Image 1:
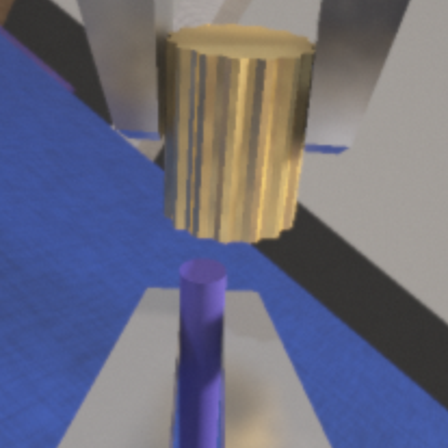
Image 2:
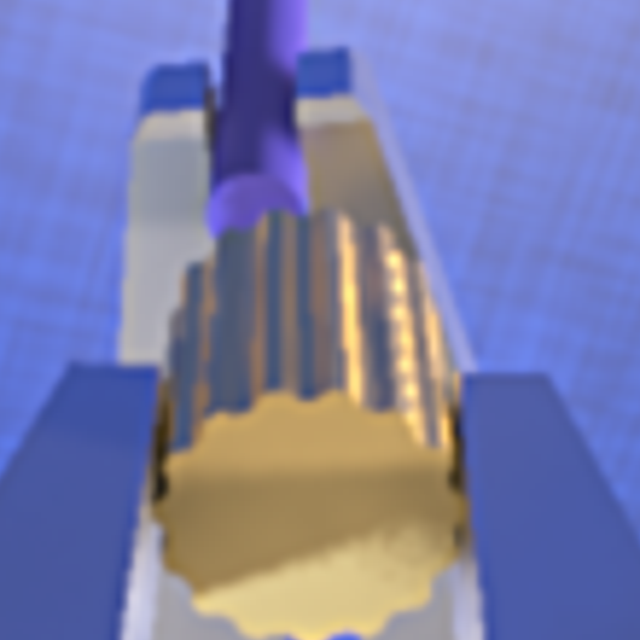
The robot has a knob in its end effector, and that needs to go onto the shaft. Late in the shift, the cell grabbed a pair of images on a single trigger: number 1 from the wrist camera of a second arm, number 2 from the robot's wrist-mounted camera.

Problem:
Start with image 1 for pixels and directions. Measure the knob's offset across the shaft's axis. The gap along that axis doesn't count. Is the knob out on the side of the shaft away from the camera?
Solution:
No
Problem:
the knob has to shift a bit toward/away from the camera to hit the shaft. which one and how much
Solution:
away, 2.6 mm
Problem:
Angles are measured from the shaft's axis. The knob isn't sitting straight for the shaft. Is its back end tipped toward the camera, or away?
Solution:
Away
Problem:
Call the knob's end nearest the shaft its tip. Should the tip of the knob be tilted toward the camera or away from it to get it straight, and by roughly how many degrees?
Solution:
Away from the camera, 2°
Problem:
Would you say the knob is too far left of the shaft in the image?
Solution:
No
